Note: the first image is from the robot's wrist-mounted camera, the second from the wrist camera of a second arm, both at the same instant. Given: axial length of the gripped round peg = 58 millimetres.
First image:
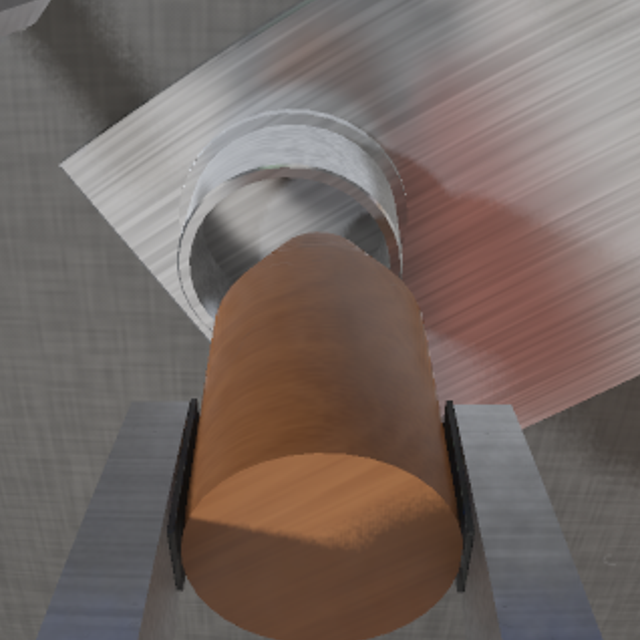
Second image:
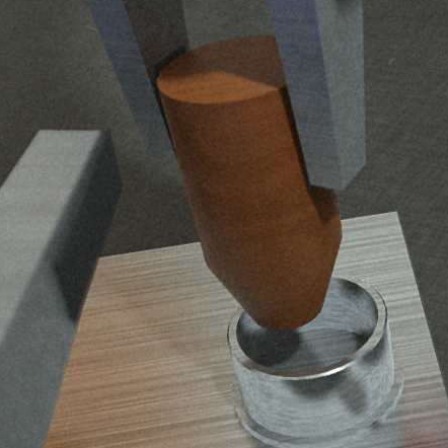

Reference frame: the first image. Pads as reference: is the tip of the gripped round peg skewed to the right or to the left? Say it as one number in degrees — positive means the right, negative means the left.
-1
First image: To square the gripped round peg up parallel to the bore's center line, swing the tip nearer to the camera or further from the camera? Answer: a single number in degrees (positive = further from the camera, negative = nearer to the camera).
0
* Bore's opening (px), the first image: x=289, y=269
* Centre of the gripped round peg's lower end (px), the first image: x=318, y=278
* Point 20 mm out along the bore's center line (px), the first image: x=284, y=340
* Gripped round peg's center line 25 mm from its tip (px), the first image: x=319, y=373
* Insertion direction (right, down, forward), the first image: [-0.01, -0.66, 0.75]
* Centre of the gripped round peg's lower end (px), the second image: x=287, y=306
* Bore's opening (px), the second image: x=307, y=320
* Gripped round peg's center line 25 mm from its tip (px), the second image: x=267, y=212
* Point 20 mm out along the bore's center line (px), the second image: x=293, y=247
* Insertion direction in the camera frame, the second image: [0.09, 0.85, 0.52]
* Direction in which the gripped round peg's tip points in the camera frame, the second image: [0.11, 0.84, 0.52]
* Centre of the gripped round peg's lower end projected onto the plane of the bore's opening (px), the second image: x=289, y=316
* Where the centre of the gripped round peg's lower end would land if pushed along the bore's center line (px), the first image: x=318, y=269
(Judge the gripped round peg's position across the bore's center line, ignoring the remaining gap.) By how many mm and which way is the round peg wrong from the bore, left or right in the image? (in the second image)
3.6 mm left
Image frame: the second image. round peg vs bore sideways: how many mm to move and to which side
3.6 mm, right
